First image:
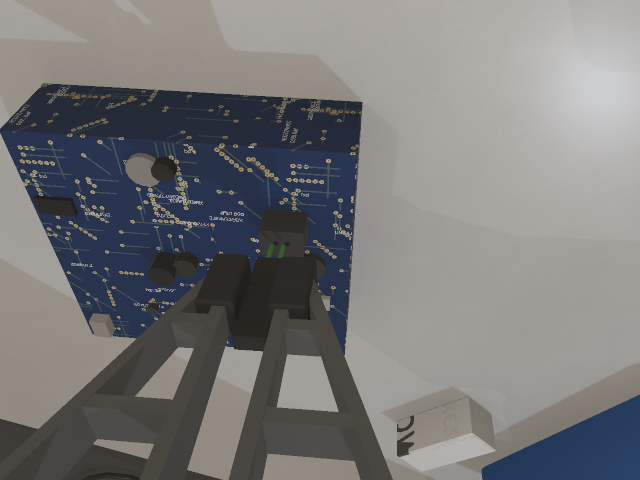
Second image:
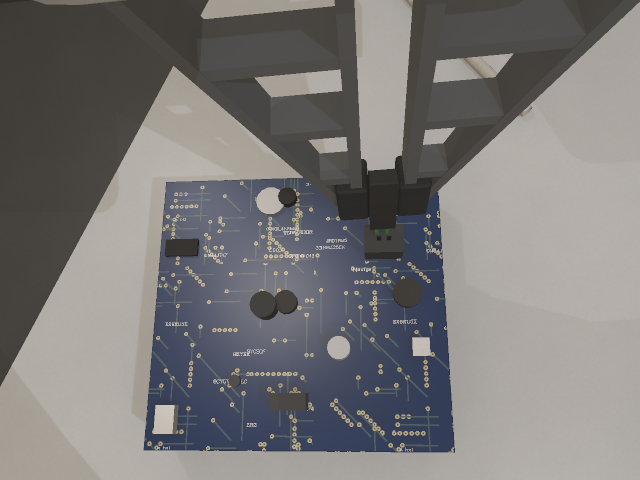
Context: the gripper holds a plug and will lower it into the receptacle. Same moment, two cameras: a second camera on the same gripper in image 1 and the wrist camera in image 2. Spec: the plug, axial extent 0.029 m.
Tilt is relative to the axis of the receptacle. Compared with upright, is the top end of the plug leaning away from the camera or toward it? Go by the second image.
away

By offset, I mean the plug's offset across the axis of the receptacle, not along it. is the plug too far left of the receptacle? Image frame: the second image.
yes

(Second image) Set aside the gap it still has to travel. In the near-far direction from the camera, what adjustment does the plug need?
Move it nearer the camera.

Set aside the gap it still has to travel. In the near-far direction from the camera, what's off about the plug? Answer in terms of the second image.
It's too far from the camera.

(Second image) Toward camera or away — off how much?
0.8 mm away from the camera.
